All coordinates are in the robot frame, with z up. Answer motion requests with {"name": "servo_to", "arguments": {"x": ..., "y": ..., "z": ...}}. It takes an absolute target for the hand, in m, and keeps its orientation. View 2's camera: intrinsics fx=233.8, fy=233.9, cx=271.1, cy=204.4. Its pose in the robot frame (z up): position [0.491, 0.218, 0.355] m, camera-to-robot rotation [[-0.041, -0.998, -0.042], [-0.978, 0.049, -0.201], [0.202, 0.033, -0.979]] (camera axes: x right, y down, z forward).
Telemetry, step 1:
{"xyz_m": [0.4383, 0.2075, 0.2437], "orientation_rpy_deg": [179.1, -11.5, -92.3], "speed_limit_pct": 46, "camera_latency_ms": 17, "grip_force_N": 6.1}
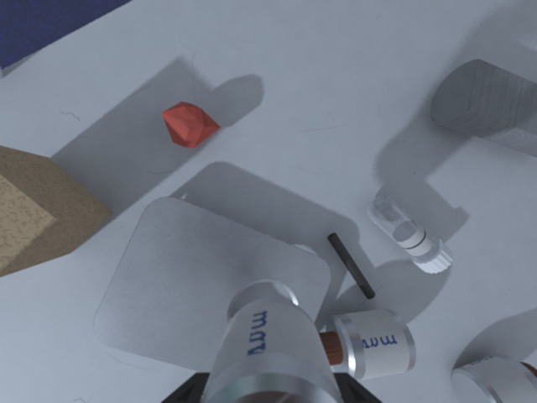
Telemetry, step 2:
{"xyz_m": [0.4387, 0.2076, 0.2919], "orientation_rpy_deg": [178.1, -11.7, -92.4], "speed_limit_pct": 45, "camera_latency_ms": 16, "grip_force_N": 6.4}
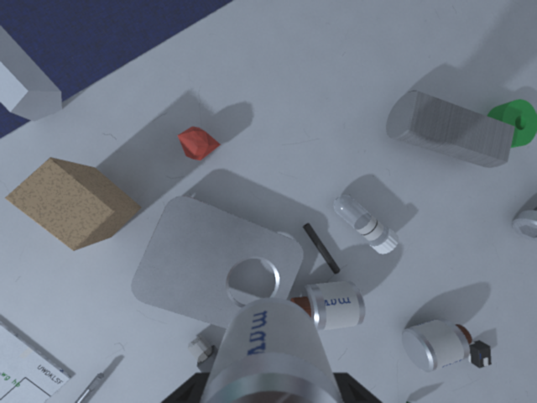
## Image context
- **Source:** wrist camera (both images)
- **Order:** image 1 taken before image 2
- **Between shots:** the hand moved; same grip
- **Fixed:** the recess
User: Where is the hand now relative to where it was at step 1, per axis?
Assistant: [0.0004, 0.0001, 0.0482]
